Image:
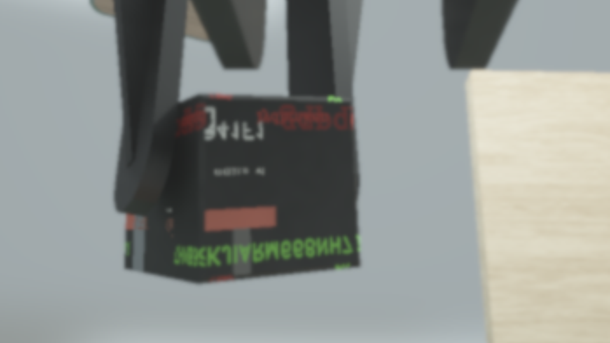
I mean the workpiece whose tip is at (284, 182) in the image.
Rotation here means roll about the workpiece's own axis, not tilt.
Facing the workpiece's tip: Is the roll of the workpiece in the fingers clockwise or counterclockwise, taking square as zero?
counterclockwise
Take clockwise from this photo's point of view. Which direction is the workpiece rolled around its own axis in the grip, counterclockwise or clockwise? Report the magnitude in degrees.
12 deg counterclockwise
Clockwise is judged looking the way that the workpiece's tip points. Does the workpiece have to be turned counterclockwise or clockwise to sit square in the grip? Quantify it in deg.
12 deg counterclockwise
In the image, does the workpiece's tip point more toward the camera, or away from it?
toward
